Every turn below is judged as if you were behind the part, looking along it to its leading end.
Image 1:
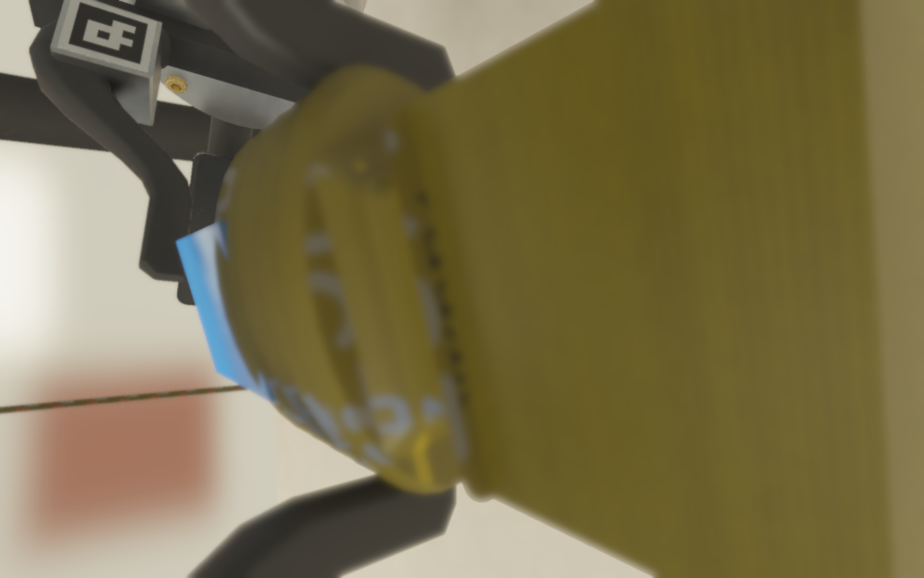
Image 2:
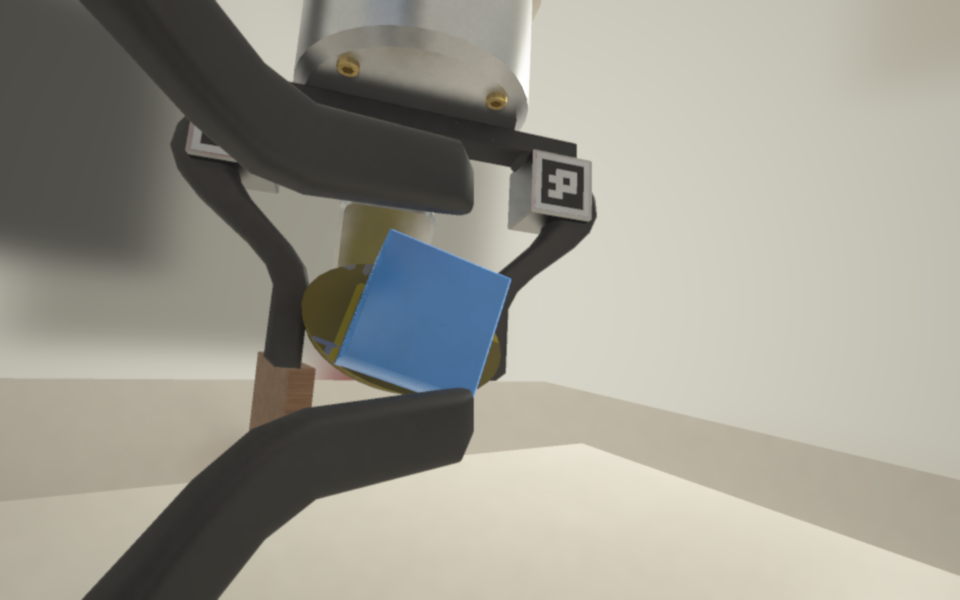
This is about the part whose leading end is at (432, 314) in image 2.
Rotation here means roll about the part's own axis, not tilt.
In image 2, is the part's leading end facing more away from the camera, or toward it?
Toward
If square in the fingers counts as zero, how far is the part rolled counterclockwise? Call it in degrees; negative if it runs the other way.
+15
